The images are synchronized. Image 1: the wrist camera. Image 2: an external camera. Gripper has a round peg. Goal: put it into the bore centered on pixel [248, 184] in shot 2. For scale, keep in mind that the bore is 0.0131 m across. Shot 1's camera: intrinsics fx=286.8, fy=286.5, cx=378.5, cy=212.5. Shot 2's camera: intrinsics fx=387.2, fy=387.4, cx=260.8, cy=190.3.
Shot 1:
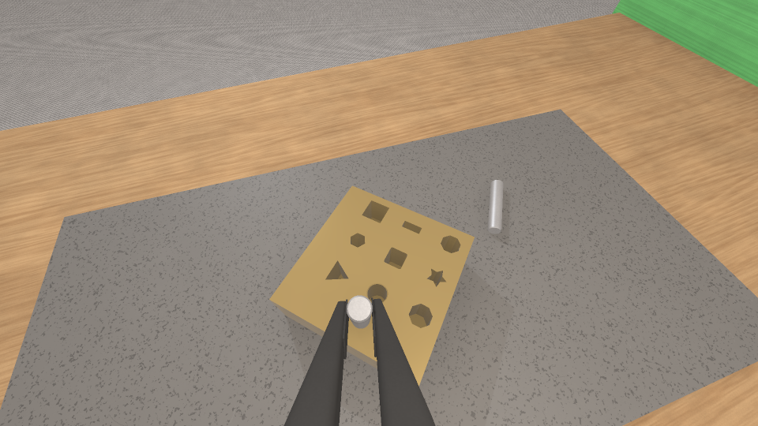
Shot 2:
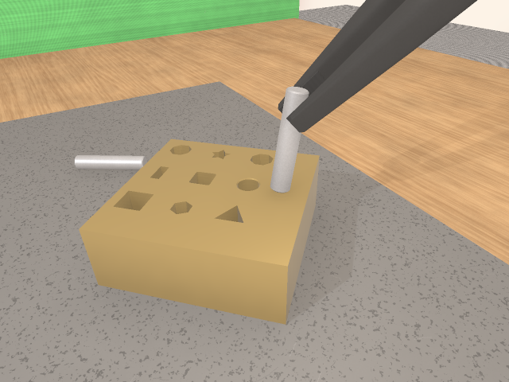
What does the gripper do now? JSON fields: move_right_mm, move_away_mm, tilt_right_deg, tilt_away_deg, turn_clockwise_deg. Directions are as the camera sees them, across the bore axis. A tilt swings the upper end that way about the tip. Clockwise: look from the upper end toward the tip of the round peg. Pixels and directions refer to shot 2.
{"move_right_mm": -18.4, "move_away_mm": 6.4, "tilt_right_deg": -8, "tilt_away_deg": -4, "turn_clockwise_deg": 0}
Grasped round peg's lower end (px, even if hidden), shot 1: [360, 318]
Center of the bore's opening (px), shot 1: [377, 293]
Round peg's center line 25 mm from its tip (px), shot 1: [360, 315]
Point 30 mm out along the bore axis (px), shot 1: [377, 276]
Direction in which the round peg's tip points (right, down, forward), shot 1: [-0.05, 0.42, 0.91]
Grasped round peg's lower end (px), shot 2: [279, 188]
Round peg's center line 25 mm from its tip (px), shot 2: [287, 148]
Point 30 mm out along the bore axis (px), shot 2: [246, 138]
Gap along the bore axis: 1.1 mm
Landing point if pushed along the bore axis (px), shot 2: [279, 189]
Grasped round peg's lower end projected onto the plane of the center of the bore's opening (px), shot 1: [361, 319]
